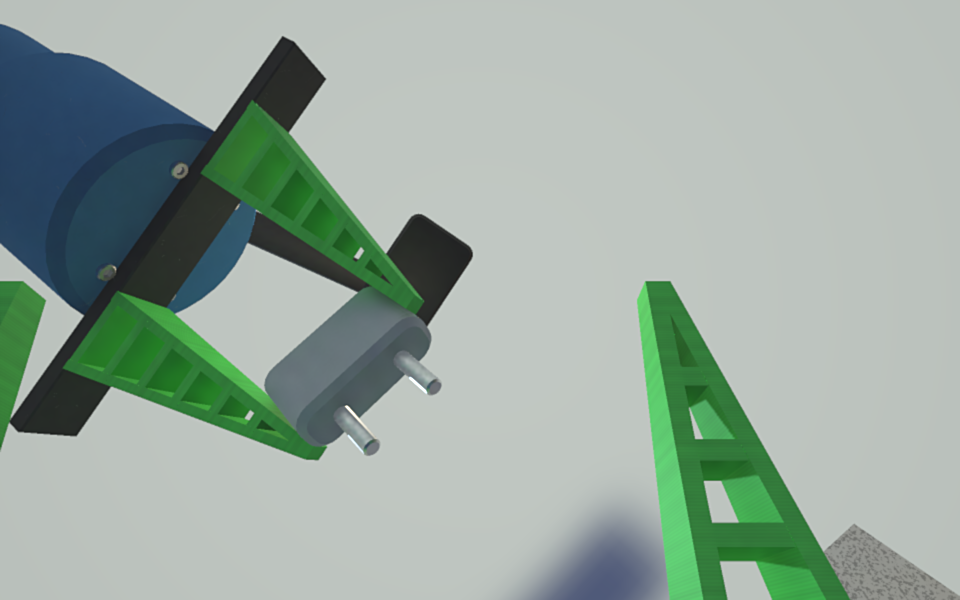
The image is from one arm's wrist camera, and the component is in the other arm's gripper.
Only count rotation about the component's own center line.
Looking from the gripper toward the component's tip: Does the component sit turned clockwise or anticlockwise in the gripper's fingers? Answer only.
Anticlockwise
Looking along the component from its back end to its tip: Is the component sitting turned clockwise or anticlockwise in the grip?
Anticlockwise
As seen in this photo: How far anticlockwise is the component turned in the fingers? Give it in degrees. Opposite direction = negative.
-16
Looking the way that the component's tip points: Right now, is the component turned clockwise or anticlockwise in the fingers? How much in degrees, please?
16° anticlockwise
